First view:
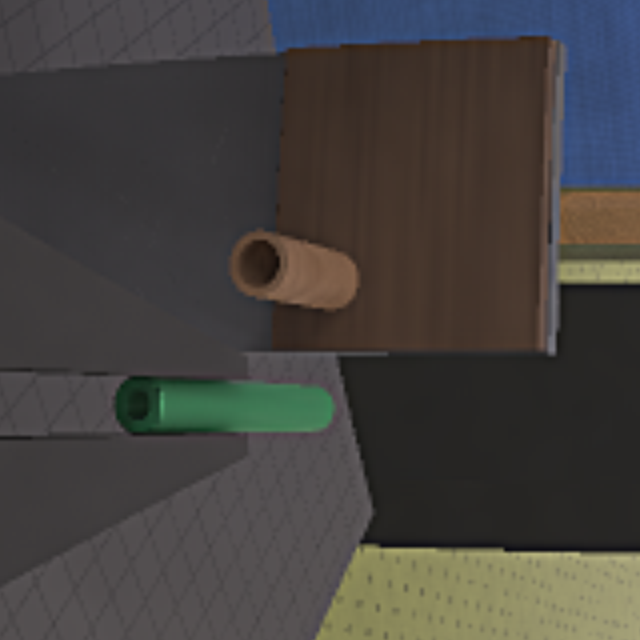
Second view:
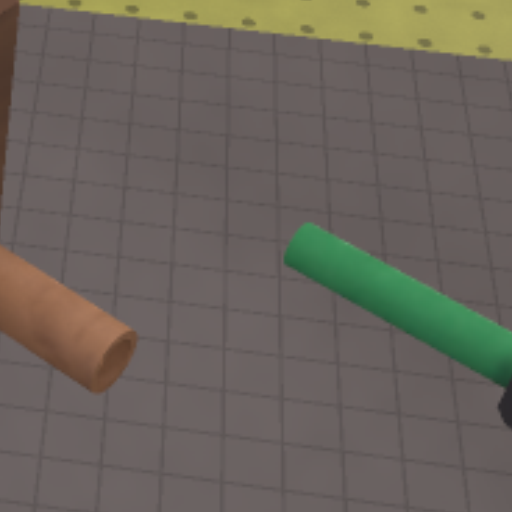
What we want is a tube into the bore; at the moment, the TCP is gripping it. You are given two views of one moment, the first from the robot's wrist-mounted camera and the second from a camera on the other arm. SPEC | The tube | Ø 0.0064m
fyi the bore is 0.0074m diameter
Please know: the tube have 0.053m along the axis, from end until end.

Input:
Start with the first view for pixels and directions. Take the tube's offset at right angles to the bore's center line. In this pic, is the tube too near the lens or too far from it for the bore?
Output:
Too near
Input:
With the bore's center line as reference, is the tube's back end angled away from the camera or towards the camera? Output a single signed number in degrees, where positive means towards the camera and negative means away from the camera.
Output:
1
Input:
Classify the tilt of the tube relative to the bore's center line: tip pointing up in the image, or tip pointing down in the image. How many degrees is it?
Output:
0 degrees
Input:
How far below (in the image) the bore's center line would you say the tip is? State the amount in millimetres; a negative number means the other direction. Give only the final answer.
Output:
20.1
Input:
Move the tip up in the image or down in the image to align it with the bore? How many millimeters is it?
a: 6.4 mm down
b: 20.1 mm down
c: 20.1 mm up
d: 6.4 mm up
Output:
c
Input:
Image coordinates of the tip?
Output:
[313, 408]
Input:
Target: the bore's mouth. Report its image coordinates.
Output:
[258, 263]
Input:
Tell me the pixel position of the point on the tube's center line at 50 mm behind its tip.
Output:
[151, 405]
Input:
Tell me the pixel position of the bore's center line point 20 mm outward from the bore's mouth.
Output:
[200, 250]
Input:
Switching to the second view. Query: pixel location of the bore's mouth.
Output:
[114, 362]
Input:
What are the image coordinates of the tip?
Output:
[297, 243]
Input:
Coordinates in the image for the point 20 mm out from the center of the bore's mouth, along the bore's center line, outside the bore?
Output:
[237, 443]
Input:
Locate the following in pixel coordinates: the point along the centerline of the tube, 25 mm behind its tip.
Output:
[468, 338]
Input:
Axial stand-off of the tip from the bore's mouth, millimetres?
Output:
11.4 mm
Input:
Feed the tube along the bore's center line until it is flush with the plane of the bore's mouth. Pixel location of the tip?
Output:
[226, 202]
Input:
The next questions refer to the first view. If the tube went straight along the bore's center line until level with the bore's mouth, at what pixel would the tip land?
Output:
[342, 408]
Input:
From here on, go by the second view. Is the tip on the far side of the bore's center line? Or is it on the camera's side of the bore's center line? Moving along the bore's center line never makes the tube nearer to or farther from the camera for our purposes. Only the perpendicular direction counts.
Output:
far side
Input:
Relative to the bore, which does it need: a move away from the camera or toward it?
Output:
toward
